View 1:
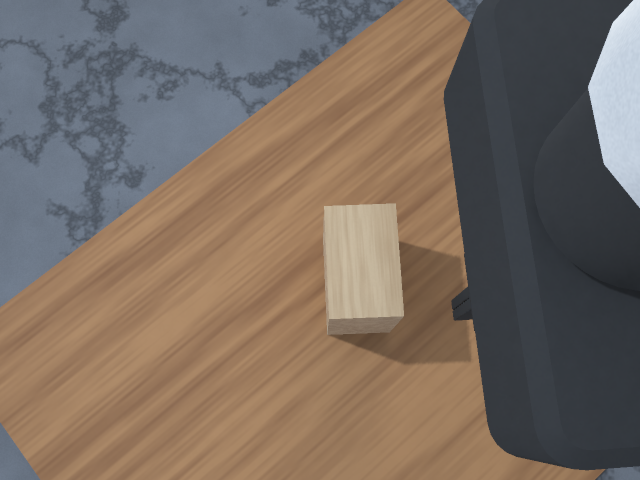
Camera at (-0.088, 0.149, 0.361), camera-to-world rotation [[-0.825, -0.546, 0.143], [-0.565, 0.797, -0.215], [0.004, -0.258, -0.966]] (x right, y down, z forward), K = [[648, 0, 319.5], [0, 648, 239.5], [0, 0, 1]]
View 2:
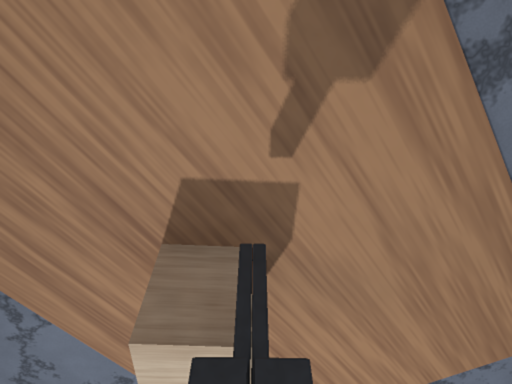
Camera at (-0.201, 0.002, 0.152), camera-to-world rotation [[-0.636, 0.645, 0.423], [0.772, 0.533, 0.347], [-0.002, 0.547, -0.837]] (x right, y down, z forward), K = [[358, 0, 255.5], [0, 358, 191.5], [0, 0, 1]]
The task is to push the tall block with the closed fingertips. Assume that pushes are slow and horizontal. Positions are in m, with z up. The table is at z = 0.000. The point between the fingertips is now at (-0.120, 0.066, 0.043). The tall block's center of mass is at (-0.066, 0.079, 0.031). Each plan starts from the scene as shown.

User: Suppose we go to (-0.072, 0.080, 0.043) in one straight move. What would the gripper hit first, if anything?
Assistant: The tall block

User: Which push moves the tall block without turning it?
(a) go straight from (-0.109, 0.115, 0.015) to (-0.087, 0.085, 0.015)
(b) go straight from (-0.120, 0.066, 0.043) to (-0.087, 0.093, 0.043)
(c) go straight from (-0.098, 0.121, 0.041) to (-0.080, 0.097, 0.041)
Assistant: (c)

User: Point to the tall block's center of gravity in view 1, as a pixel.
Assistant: (359, 273)

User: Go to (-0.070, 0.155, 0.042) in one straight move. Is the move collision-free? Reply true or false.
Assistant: true

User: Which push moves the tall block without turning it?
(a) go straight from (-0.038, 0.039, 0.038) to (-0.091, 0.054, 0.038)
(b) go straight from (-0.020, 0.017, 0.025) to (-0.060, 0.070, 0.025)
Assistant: (b)

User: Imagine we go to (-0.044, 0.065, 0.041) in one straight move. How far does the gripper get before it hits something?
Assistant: About 0.034 m
